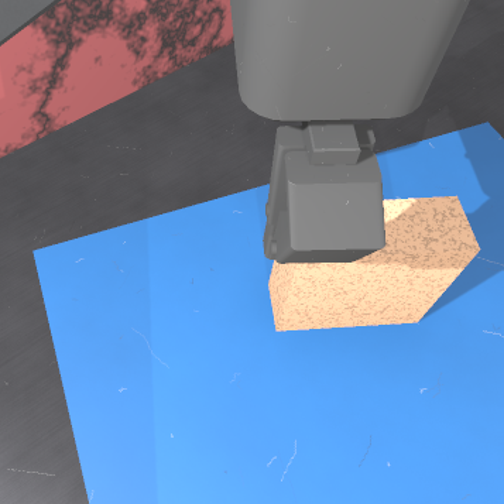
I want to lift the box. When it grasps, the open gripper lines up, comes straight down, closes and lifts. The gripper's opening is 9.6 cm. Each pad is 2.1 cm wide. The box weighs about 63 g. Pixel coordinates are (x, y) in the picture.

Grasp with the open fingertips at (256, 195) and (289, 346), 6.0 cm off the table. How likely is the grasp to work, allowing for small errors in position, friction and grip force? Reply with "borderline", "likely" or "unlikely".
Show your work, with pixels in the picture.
Way in: clear.
The fingers overlap it by 2.3 cm from their tips.
Width at the pads: 3.3 cm
Once gripped, the pads press on it head-on.
Weight: about 63 g
Center of mass: (358, 269), 4.5 cm horizontally from the middle of where it's gripped
The pads can hold that.
Answer: likely
